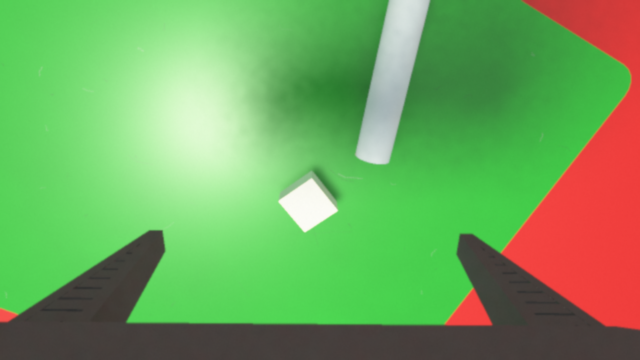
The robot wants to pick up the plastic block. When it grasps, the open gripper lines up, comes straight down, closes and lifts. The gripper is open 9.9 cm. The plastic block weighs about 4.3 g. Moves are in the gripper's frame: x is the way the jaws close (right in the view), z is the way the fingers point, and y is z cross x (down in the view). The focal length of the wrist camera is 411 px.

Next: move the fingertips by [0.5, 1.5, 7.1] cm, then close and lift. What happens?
It's held firmly, and lifts cleanly.

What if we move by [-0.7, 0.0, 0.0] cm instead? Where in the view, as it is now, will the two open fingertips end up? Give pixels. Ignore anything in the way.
[142, 240] and [436, 243]

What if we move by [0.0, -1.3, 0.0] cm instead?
[159, 205] and [463, 209]

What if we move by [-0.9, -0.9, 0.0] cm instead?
[131, 215] and [433, 219]

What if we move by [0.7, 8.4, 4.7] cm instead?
[228, 334] and [418, 335]

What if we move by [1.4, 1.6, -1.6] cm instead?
[196, 313] and [508, 315]
